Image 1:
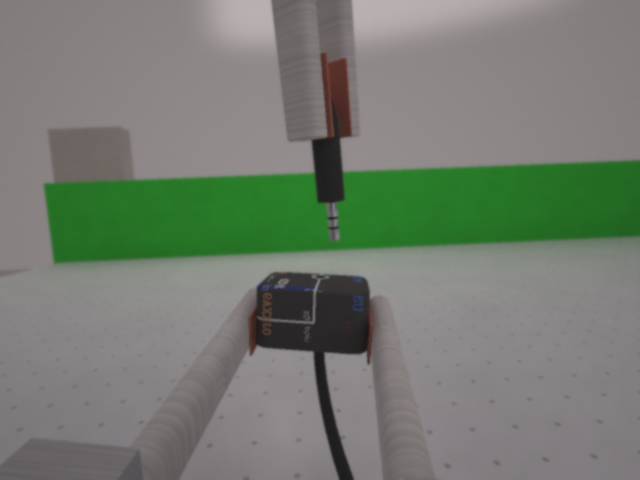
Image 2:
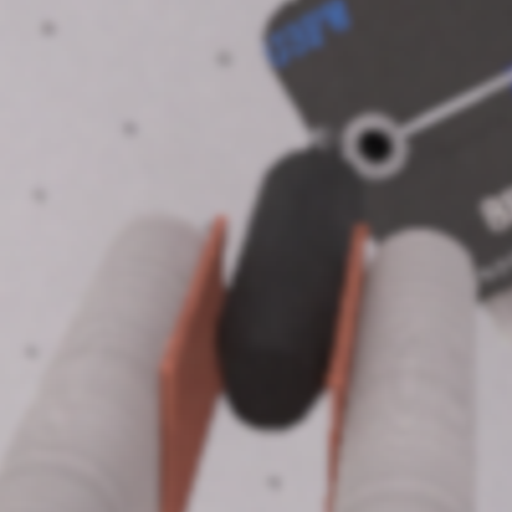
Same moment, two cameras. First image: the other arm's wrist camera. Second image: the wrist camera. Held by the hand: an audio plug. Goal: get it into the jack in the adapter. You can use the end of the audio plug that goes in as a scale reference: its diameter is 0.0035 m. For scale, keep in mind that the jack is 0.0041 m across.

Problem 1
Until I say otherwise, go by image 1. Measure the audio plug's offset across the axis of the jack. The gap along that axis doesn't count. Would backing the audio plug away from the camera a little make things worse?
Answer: No
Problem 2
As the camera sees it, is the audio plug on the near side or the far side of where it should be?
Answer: the near side
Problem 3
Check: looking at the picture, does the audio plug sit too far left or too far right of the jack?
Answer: Too far right
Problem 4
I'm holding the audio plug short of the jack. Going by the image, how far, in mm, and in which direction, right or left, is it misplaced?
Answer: 4.5 mm, right
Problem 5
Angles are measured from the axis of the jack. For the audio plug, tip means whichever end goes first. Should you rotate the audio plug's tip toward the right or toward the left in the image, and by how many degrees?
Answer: Toward the left, 7°
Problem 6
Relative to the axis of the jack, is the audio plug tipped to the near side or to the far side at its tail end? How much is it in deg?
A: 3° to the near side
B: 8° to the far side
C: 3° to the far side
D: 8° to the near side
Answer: D
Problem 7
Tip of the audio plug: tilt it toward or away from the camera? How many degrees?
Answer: Toward, 8°
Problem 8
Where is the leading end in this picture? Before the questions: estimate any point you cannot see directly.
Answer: x=334, y=240
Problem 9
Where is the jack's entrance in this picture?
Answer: x=320, y=276
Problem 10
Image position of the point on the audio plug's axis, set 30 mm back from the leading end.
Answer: x=326, y=152
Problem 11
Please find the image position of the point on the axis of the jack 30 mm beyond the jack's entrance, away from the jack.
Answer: x=323, y=193
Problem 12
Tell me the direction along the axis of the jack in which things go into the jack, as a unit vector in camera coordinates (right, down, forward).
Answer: [-0.04, 0.99, 0.11]
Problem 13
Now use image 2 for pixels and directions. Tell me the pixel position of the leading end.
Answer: x=327, y=142
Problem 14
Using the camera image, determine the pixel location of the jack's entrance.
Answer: x=374, y=146
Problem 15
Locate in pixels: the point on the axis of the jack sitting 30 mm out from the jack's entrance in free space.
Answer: x=289, y=257
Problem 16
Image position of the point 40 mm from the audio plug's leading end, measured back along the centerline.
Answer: x=281, y=341
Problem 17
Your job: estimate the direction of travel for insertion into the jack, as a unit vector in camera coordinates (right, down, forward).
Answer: [0.28, -0.20, 0.94]
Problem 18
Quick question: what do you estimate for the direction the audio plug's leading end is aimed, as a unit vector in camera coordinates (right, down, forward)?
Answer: [0.09, -0.24, 0.97]
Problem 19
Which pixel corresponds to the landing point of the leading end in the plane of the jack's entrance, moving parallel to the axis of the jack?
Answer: x=364, y=99
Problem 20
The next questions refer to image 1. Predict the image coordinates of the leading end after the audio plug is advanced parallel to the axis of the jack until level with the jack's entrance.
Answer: x=333, y=278
